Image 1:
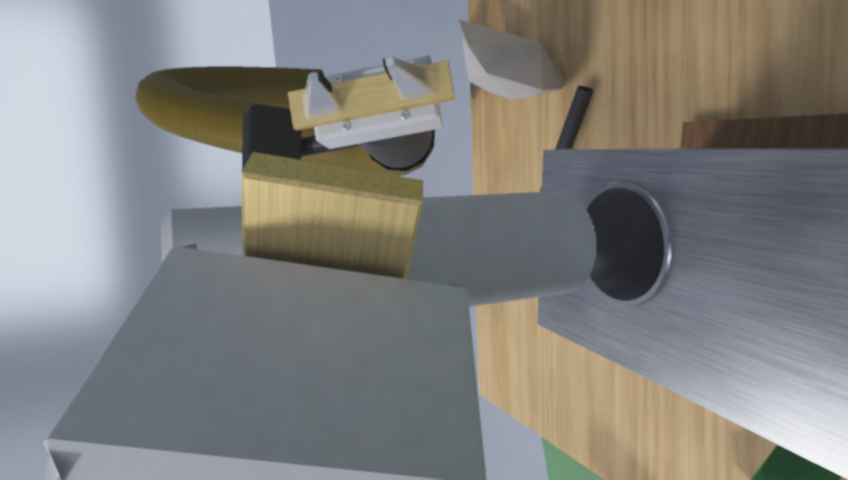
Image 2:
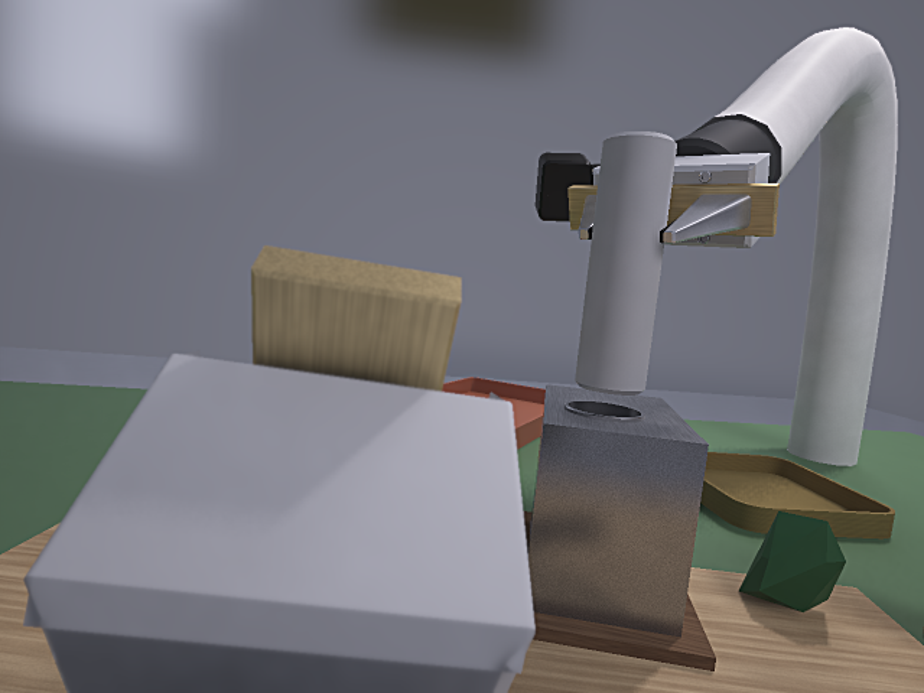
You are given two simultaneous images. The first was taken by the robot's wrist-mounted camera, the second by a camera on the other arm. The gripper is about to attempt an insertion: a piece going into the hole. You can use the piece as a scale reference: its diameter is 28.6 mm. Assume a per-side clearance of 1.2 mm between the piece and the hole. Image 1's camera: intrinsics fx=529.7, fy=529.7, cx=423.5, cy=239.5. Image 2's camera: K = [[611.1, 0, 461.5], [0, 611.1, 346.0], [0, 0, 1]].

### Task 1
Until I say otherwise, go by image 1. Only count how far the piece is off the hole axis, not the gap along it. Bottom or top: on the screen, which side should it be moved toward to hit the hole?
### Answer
bottom
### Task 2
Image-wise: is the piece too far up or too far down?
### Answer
Too far up
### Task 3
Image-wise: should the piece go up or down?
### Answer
Down
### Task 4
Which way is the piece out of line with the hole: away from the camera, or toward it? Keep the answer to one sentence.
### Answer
It is out of line away from the camera.
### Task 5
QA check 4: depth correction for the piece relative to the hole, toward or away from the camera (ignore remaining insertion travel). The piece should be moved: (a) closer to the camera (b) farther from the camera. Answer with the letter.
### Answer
a
